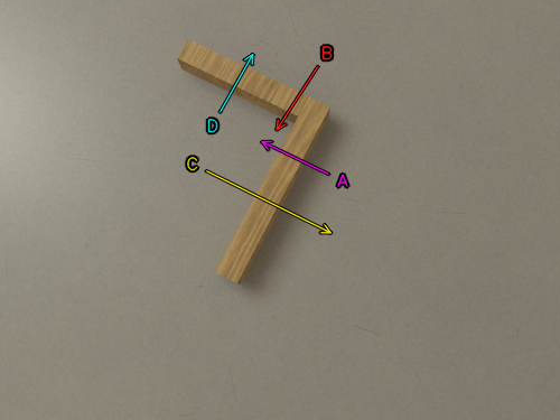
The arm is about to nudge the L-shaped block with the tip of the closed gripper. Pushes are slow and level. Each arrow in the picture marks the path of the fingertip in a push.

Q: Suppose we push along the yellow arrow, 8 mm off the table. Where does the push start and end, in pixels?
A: From (206, 171) to (330, 232)

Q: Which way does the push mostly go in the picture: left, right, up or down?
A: right

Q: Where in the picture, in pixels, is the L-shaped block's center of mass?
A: (261, 144)

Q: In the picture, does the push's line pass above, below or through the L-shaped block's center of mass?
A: Below it

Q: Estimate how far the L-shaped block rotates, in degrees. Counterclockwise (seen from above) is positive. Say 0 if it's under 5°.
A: 35
